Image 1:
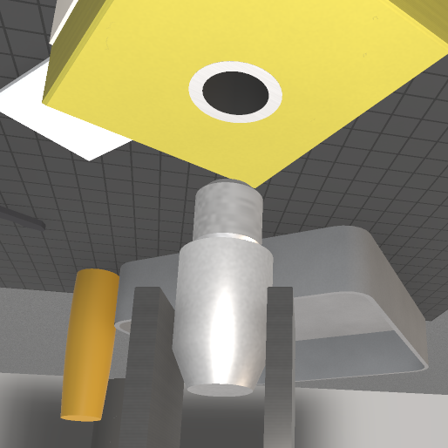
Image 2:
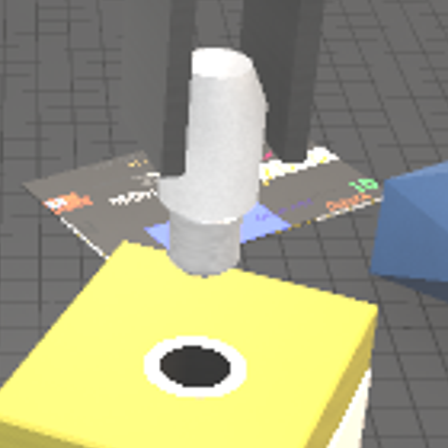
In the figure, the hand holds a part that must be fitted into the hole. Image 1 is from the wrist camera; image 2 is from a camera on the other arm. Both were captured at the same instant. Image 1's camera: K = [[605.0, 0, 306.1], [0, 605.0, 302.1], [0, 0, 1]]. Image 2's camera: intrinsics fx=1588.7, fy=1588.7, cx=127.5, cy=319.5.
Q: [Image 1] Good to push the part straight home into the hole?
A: Yes. It's lined up and straight, so guide it straight in.
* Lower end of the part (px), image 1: (229, 190)
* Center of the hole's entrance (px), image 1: (235, 94)
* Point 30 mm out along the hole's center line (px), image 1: (229, 225)
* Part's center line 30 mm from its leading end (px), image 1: (222, 340)
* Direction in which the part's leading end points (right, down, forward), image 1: [0.00, -0.94, 0.34]
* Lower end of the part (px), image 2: (202, 264)
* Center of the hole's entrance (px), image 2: (195, 366)
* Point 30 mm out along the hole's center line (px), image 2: (206, 227)
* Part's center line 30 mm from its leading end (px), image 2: (214, 111)
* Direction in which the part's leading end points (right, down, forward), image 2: [-0.04, 0.83, 0.56]
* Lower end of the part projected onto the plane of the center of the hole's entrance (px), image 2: (194, 367)
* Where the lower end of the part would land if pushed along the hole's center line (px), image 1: (234, 94)
